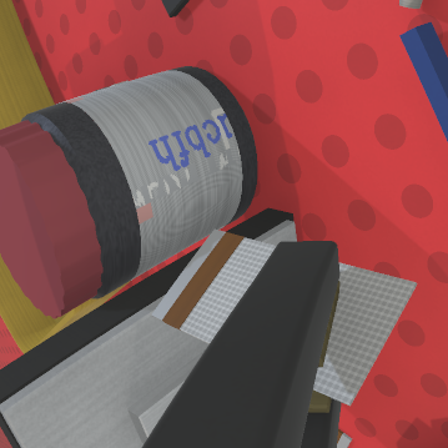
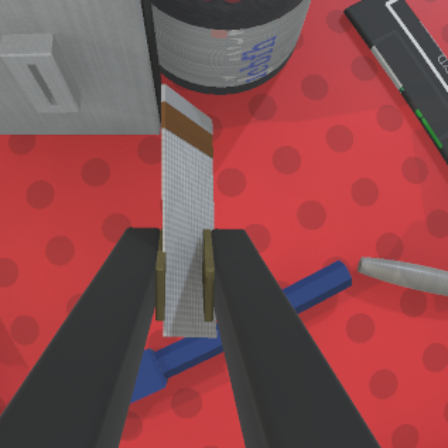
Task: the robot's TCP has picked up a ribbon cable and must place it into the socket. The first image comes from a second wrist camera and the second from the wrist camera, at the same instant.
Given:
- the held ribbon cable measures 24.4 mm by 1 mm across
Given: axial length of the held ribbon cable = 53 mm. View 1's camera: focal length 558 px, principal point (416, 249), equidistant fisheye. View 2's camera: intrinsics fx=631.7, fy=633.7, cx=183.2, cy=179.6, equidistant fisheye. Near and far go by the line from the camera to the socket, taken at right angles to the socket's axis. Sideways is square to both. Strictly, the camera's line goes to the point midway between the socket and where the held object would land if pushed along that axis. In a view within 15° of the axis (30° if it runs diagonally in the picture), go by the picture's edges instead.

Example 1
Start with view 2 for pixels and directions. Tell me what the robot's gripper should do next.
Turn the ribbon cable 26 degrees clockwise, as seen from its tail end. Move the ribbon cable 33.7 mm left. Then guide it straight in.

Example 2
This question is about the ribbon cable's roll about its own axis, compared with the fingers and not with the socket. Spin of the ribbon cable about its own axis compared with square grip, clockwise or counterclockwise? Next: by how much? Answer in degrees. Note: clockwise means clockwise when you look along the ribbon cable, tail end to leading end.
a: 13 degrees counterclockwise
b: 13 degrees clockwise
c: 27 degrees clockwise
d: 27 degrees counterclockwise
d
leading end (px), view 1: (184, 271)
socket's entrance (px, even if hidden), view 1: (196, 394)
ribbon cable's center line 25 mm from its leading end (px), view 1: (263, 300)
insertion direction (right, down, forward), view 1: [-0.88, -0.21, 0.43]
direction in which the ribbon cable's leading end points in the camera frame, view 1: [-0.87, -0.19, 0.46]
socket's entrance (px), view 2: (43, 87)
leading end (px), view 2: (188, 103)
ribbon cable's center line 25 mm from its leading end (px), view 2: (190, 209)
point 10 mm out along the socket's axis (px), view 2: (39, 128)
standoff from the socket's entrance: 2.2 mm
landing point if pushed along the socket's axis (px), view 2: (188, 94)
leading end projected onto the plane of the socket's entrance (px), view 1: (178, 269)

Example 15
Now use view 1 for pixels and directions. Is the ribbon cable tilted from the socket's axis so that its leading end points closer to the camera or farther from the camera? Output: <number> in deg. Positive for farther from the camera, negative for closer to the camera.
2
